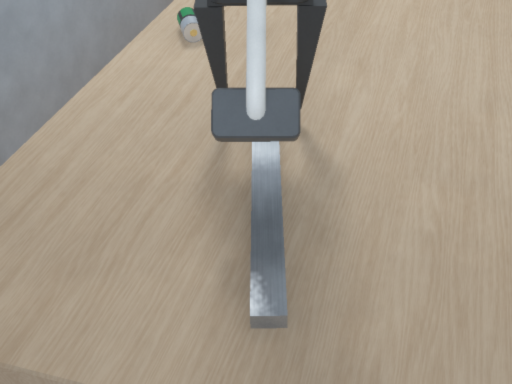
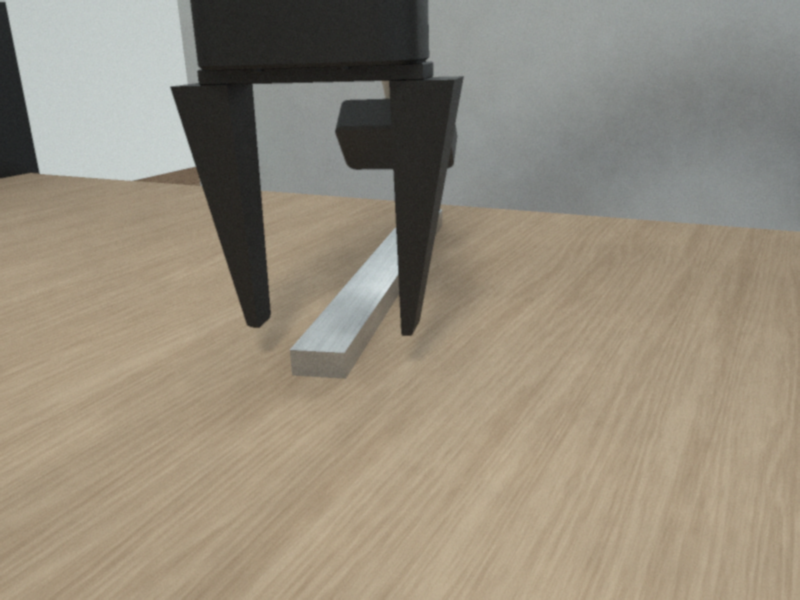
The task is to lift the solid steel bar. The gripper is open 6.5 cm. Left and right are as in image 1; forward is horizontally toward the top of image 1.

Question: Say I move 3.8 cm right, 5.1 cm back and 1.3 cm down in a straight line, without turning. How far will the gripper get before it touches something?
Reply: About 4.0 cm
